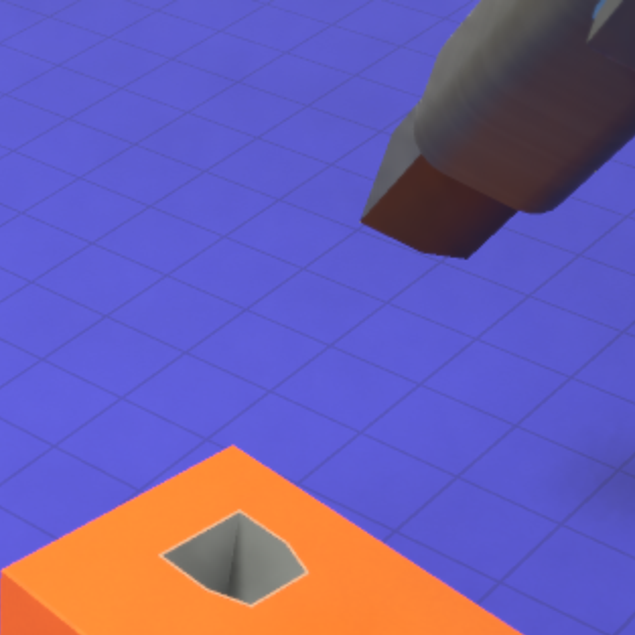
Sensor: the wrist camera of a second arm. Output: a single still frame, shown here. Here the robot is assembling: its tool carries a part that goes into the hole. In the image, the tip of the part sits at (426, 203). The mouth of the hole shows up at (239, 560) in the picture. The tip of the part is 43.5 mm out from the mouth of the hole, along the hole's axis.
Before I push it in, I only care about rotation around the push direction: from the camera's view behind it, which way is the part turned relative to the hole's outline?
Counterclockwise
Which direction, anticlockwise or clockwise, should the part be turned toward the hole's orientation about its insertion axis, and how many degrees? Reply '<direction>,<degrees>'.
clockwise,33
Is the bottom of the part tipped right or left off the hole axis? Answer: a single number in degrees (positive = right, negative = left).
-21
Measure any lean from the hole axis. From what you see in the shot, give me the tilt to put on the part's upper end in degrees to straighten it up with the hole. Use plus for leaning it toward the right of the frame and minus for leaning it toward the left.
-21°
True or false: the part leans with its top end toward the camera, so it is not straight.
True
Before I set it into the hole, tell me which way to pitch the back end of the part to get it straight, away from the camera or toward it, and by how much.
Away from the camera by 24°
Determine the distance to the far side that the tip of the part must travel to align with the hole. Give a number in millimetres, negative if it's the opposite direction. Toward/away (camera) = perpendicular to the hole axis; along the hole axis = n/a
-23.0
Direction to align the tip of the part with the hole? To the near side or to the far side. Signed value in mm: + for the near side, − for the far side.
23.0
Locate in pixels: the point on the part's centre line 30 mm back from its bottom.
(569, 53)
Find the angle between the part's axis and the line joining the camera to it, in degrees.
43°
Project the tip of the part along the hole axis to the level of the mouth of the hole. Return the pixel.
(366, 475)
